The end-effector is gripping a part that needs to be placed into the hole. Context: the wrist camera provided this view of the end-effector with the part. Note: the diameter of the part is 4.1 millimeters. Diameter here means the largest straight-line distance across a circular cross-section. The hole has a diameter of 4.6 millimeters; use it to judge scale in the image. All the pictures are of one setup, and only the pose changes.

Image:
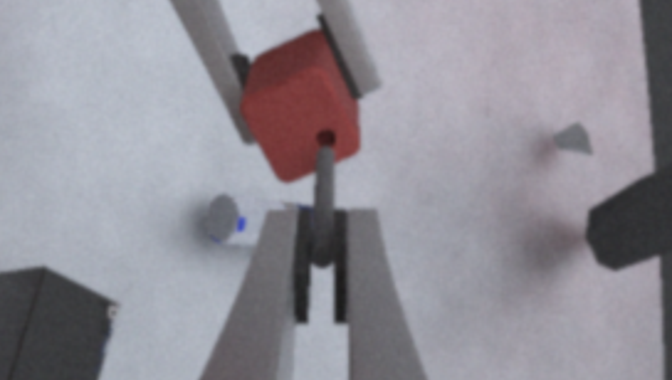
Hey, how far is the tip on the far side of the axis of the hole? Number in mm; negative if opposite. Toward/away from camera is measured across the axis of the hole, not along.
0.0
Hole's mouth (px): [326, 138]
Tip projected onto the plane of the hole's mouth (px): [326, 138]
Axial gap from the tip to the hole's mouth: 9.5 mm

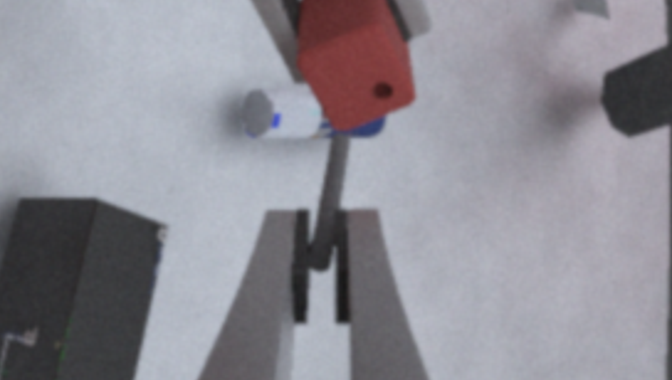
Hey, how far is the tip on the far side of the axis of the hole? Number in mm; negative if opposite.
1.7
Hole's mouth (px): [382, 91]
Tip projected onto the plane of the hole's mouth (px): [340, 99]
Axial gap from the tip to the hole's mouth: 16.6 mm

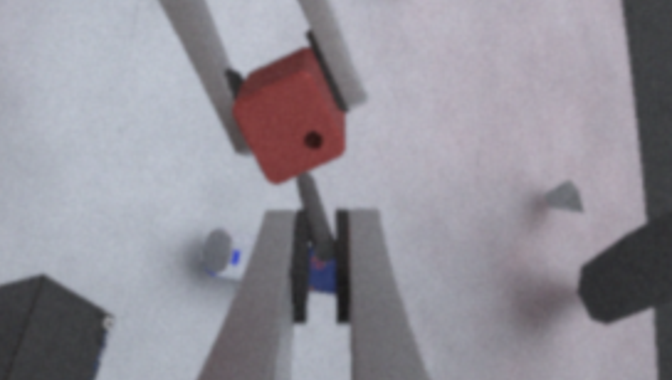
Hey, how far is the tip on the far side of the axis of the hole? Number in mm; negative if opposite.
2.8
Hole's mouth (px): [313, 140]
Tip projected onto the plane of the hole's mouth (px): [308, 151]
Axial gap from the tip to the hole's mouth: 21.6 mm
